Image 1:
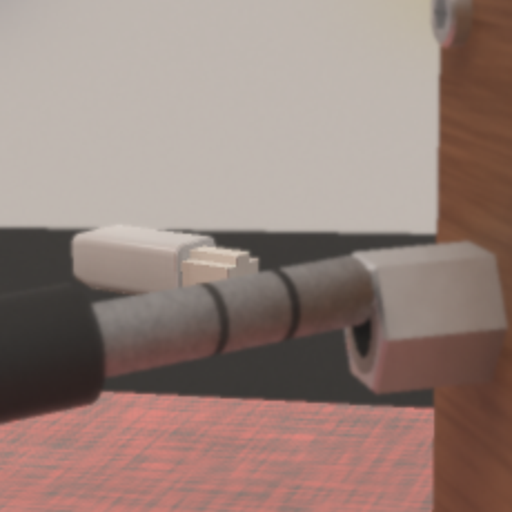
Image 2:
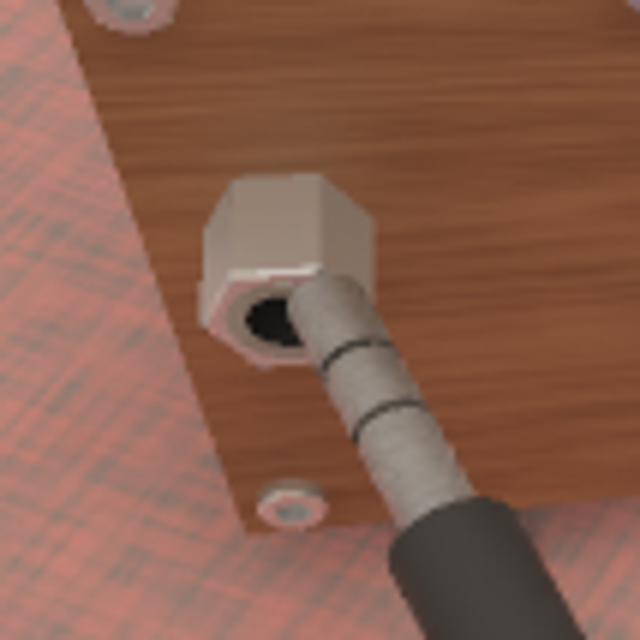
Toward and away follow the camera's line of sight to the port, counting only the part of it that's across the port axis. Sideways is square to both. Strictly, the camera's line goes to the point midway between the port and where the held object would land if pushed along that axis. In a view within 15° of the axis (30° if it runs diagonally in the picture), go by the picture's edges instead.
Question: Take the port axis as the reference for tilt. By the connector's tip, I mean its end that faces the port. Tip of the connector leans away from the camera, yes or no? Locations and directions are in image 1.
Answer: Yes

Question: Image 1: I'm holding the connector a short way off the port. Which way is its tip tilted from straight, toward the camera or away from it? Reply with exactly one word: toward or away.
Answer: away

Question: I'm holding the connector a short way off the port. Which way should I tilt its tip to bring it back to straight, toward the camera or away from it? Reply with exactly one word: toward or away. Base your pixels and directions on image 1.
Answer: toward

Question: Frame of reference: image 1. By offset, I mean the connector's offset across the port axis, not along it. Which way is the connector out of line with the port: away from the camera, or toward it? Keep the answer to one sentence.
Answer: It is out of line toward the camera.

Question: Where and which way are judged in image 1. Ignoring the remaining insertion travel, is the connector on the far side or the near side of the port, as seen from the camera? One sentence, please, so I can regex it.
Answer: It is on the near side.

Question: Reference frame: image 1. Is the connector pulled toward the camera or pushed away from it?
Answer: pulled

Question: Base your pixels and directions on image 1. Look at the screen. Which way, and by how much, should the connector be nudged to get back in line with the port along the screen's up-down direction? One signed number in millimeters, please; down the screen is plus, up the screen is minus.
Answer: +3.2 mm

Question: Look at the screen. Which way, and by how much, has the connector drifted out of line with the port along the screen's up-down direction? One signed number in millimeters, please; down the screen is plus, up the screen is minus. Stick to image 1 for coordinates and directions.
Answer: -3.2 mm

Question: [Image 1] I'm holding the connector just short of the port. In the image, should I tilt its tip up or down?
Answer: Down
